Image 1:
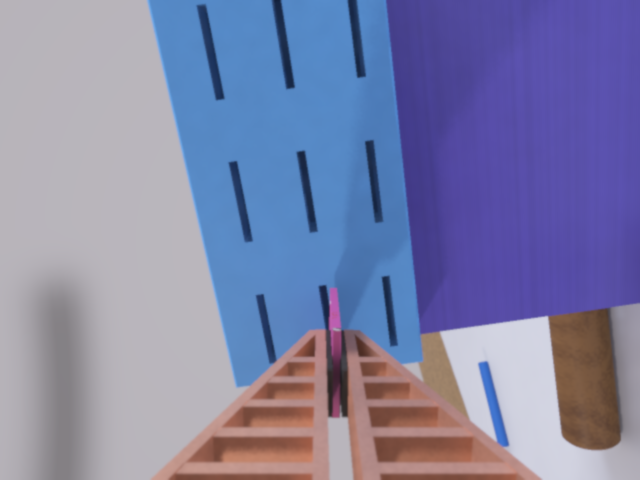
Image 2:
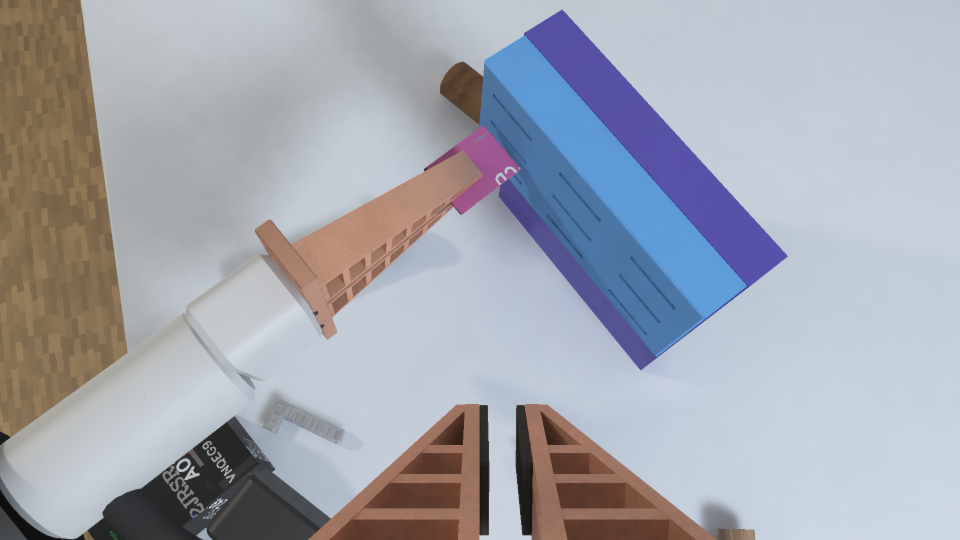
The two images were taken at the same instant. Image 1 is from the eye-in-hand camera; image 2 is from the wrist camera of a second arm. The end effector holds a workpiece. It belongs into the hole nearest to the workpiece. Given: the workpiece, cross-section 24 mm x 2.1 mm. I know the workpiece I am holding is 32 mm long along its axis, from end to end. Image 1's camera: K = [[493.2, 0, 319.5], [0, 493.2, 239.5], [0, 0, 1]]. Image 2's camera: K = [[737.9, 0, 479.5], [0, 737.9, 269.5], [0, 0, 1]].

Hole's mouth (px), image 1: (328, 320)
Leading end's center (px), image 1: (333, 324)
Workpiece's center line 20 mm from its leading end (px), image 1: (334, 353)
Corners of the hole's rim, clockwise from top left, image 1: (318, 285), (326, 284), (337, 354), (329, 355)
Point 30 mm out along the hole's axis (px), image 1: (331, 372)
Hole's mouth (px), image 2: (508, 142)
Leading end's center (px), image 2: (501, 147)
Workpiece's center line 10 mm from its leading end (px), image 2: (483, 161)
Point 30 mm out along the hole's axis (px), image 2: (449, 180)
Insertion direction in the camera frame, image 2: [0.80, -0.56, 0.22]
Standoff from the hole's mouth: 3.1 mm
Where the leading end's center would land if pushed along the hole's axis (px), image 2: (507, 143)
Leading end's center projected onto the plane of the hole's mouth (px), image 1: (332, 320)
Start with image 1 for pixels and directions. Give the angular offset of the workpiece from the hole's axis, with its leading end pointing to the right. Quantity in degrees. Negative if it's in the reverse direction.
0
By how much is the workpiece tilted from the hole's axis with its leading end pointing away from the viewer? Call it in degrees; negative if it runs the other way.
4
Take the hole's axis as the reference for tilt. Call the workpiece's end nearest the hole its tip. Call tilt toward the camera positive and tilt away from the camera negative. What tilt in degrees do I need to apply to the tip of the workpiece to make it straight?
+4°
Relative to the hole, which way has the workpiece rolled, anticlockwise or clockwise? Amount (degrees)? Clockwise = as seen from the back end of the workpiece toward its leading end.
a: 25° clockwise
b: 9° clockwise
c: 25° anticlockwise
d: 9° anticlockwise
b
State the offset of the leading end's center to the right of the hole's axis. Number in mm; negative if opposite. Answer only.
1.5
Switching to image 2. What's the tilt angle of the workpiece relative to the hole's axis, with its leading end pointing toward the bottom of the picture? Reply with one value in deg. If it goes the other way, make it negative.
-3
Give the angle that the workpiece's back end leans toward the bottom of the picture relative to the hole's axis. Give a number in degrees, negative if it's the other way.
3
